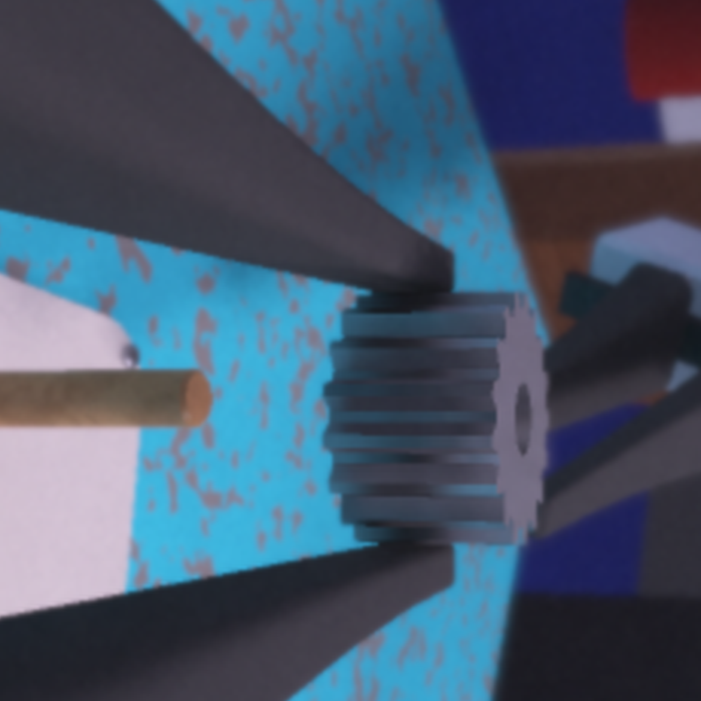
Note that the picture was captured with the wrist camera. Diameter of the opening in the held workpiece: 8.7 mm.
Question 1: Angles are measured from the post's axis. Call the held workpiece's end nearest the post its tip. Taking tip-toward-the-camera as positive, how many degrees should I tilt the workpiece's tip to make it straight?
-3 degrees
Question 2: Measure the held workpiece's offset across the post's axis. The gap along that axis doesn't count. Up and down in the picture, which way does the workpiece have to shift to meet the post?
Up
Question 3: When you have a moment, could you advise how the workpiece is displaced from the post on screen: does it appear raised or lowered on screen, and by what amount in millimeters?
Lowered, 2.5 mm
